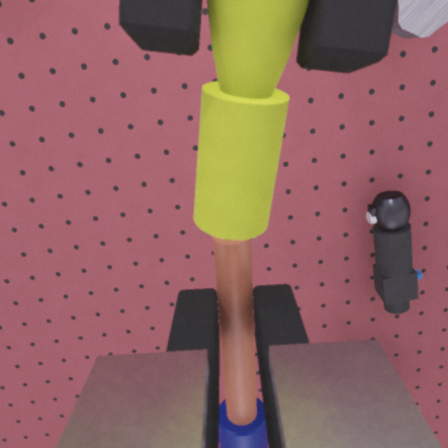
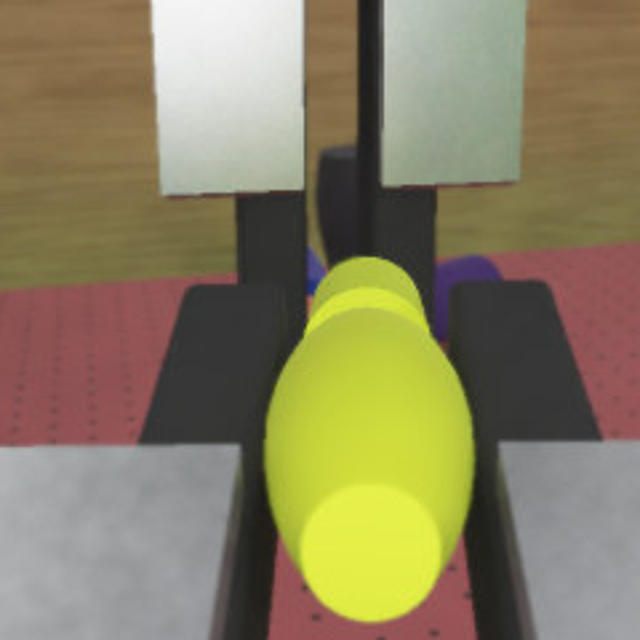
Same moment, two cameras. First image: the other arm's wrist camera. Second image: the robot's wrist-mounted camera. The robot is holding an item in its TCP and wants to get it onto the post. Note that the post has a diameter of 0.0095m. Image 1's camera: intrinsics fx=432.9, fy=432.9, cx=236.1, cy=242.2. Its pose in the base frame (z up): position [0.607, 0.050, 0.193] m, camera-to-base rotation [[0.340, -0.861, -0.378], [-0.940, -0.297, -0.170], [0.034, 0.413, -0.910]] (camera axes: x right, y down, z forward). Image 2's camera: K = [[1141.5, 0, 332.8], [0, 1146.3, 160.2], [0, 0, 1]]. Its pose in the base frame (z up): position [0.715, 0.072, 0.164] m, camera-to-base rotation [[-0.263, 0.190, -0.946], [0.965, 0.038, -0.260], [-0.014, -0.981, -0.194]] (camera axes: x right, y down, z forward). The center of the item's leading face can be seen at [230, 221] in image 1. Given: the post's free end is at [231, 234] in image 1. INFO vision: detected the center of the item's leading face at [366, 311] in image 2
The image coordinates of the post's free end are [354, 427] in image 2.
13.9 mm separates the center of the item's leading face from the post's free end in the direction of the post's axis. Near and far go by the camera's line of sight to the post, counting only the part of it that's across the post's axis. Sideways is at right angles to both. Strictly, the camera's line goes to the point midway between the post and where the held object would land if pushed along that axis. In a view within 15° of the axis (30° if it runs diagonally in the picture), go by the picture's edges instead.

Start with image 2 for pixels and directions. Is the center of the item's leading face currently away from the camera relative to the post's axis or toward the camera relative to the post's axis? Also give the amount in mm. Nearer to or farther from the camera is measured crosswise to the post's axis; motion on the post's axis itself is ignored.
17.9 mm toward
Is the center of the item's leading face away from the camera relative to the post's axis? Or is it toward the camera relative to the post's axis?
Toward
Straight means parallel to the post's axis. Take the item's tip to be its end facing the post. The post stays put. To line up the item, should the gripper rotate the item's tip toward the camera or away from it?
Rotate the tip 6° toward the camera.
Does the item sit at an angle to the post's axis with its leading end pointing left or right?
Right
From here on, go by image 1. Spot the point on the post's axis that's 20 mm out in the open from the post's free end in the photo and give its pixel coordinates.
[227, 156]
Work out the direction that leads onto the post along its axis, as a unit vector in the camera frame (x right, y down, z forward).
[0.04, 0.87, 0.50]
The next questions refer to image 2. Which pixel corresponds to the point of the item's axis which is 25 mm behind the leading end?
[367, 355]
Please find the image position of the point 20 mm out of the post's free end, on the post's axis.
[377, 480]
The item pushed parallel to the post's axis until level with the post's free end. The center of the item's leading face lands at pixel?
[351, 288]
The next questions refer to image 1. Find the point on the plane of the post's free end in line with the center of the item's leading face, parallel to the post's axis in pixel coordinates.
[234, 281]
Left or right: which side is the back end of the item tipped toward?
Right
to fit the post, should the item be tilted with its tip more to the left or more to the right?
right
